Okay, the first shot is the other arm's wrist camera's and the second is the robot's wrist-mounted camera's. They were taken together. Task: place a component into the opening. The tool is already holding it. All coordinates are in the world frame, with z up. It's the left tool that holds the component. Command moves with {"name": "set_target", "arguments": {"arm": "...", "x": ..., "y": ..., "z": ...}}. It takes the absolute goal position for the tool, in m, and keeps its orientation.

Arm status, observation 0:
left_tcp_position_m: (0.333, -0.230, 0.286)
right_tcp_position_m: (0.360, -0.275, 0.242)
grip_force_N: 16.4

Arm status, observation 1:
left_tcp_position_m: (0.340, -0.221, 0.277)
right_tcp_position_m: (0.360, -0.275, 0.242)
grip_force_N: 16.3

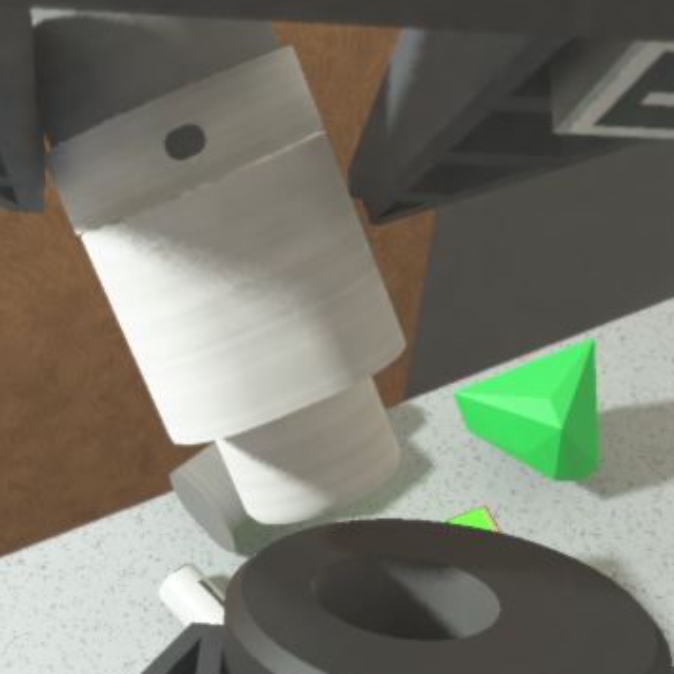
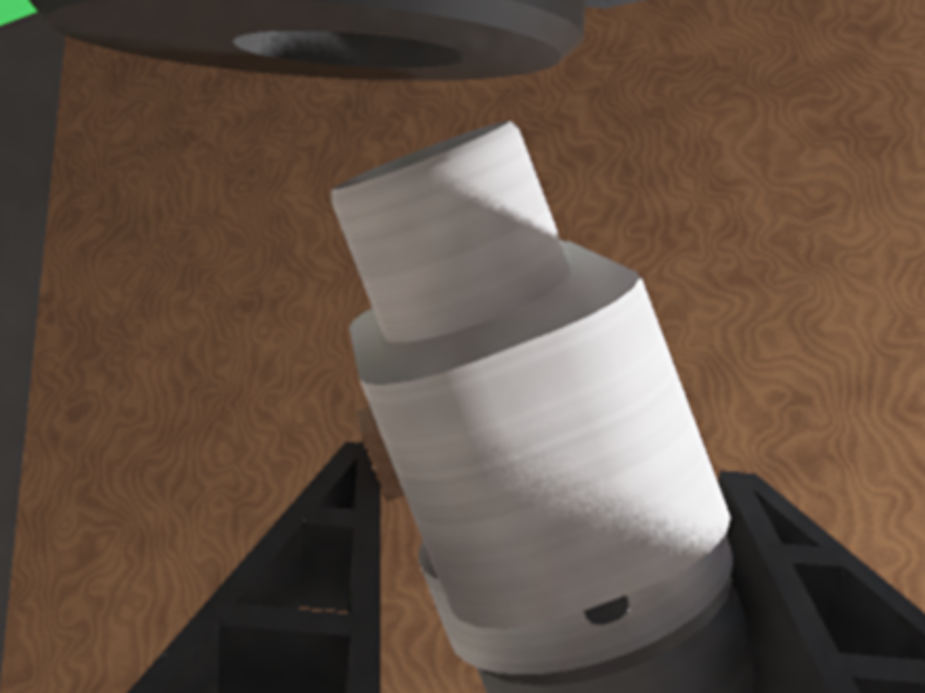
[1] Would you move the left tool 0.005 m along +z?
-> {"name": "set_target", "arguments": {"arm": "left", "x": 0.340, "y": -0.221, "z": 0.282}}

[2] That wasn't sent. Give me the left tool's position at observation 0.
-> (0.333, -0.230, 0.286)
